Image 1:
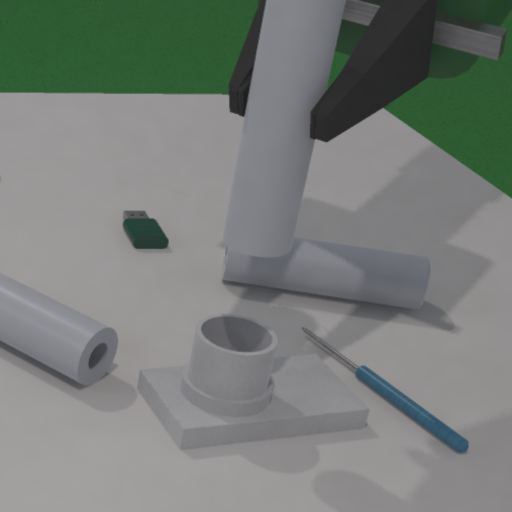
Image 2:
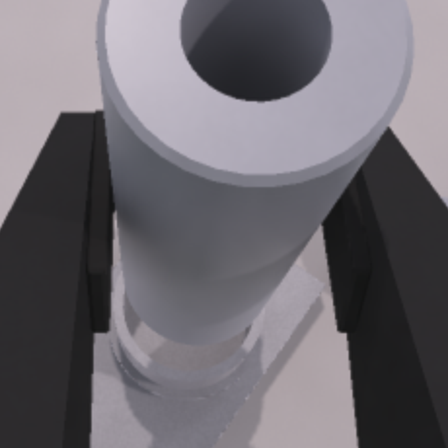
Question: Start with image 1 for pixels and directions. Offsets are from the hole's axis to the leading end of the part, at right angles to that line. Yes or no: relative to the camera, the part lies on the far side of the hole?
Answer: Yes
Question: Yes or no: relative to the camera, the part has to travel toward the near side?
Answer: Yes
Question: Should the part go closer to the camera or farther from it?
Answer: Closer
